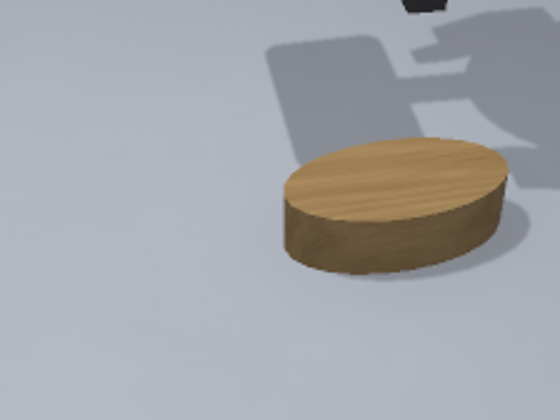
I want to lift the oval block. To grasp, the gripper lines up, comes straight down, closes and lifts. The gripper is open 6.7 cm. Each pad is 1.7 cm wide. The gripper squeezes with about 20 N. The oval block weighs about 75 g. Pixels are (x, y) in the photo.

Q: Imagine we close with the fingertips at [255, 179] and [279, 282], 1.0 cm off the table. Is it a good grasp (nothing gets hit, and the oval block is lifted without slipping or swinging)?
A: No.
